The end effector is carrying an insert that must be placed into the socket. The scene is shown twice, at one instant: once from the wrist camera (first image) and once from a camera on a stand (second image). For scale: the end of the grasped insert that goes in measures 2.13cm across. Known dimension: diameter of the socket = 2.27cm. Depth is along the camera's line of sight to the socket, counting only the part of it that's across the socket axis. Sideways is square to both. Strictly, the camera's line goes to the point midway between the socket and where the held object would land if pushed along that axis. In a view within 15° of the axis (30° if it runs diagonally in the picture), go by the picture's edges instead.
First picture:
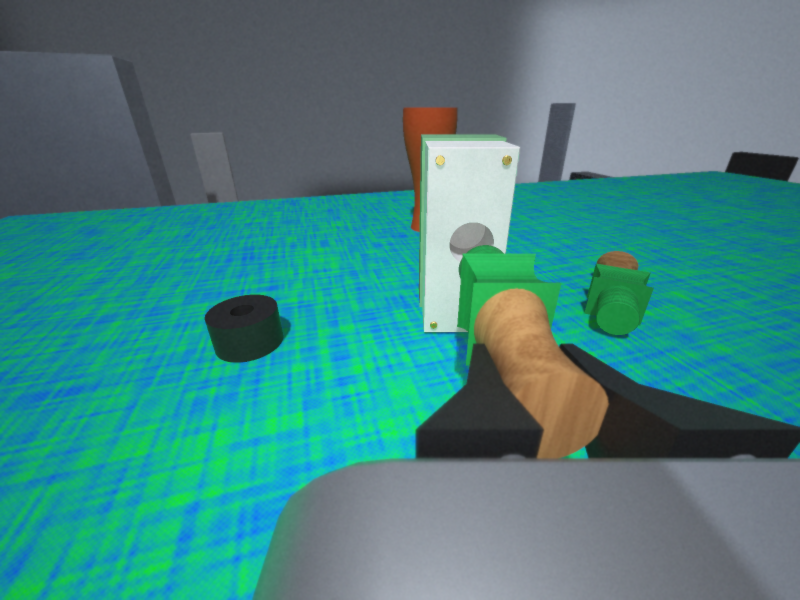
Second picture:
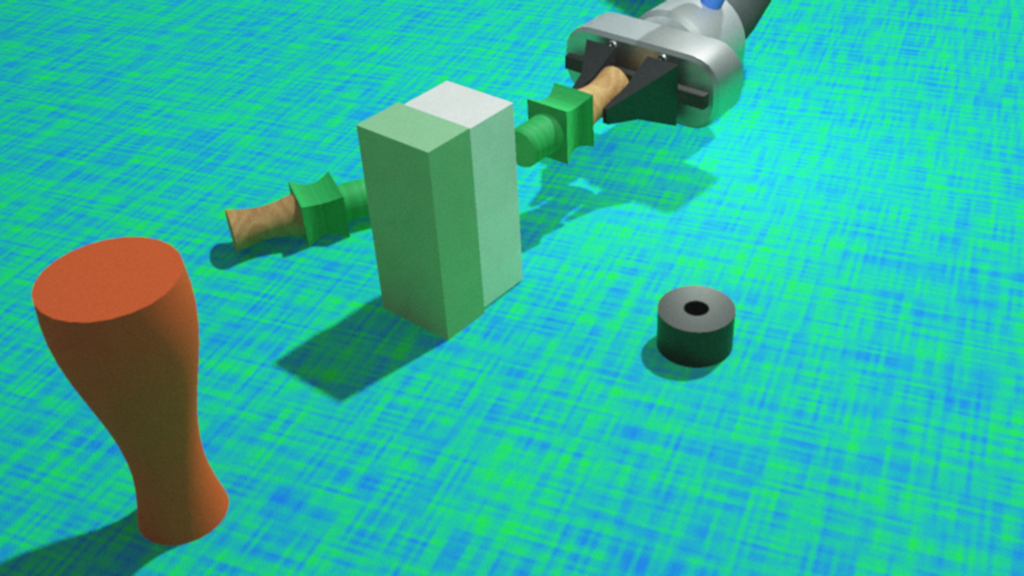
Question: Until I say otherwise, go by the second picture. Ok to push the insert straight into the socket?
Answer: Yes. It's lined up and straight, so slide it straight in.
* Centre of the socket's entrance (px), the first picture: (471, 243)
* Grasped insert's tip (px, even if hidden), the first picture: (482, 267)
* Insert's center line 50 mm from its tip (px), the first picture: (513, 333)
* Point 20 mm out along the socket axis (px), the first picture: (478, 258)
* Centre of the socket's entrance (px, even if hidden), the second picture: (482, 173)
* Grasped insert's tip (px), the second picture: (519, 149)
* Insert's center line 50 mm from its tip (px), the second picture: (577, 112)
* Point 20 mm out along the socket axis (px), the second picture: (507, 157)
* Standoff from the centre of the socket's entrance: 29.7 mm
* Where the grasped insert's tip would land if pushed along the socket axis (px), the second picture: (482, 173)
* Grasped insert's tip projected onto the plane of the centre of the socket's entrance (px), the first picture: (471, 243)
